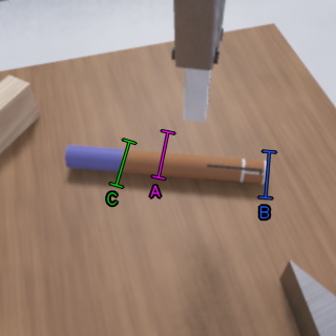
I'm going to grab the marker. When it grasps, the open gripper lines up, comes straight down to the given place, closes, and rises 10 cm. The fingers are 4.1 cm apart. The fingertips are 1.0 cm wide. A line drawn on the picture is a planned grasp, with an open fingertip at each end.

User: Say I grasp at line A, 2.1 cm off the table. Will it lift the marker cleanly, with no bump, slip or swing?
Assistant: No
